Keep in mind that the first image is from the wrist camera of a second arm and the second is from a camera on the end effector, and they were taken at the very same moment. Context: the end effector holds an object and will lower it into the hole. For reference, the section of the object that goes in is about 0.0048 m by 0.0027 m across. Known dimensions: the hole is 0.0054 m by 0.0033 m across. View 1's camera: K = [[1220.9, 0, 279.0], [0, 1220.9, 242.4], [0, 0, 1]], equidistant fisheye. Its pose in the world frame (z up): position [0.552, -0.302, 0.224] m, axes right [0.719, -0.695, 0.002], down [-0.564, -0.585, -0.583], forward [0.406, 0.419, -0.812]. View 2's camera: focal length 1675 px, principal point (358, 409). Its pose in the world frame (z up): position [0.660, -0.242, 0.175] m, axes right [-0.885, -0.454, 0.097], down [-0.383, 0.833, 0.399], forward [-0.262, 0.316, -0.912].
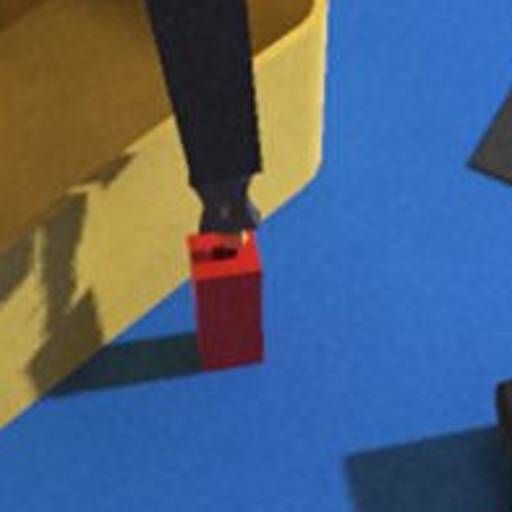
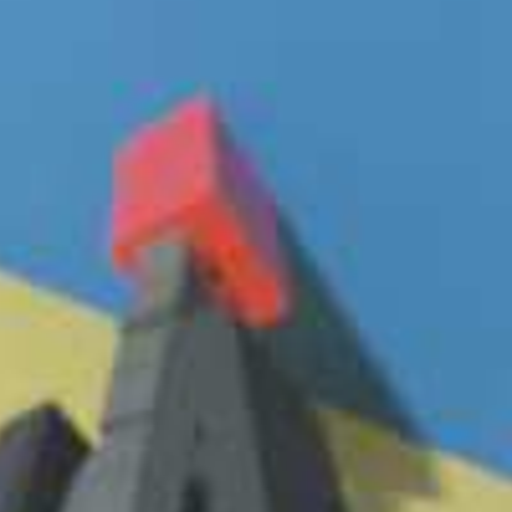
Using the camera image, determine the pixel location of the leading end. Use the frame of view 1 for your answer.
(234, 243)
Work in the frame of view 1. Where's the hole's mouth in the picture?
(223, 252)
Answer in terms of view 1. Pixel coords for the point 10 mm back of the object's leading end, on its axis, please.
(226, 205)
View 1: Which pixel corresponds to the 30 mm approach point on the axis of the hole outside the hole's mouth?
(217, 150)
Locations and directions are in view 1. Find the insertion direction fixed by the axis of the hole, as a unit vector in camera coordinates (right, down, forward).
[0.00, 0.58, 0.81]
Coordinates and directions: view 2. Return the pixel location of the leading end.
(191, 268)
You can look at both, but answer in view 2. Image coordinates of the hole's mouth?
(201, 278)
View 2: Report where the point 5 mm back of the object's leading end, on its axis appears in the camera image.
(186, 296)
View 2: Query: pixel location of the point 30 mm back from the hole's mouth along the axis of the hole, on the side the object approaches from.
(206, 416)
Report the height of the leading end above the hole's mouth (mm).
2.8
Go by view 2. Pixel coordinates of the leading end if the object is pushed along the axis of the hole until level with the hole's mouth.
(191, 258)
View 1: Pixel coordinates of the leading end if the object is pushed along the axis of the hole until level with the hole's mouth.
(234, 251)
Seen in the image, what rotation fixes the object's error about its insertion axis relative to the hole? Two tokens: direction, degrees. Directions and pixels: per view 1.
anticlockwise 10
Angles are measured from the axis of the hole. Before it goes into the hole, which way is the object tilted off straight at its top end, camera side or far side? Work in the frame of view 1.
Far side
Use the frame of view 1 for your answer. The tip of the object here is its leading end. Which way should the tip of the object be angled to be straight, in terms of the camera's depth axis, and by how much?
Away from the camera, 9°
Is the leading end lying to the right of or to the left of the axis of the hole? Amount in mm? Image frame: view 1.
2.0 mm right
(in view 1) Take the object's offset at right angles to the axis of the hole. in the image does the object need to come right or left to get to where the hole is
left
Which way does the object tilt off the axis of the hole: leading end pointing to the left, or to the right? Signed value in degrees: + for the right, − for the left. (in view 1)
6
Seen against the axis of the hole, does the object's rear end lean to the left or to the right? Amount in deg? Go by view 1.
6° left
